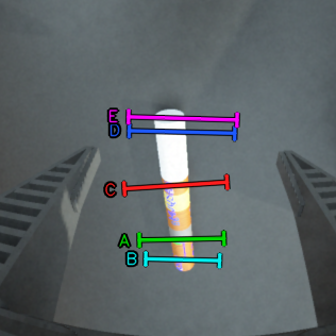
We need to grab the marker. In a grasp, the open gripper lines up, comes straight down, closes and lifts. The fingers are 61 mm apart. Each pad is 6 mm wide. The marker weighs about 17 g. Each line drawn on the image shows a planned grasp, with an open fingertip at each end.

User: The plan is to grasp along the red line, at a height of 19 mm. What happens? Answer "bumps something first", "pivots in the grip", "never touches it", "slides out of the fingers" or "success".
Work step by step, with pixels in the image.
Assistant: Open fingertips: (124, 188) and (227, 182)
Way in: clear.
Between the pads: nothing. They close 3 mm short of it.
Answer: never touches it
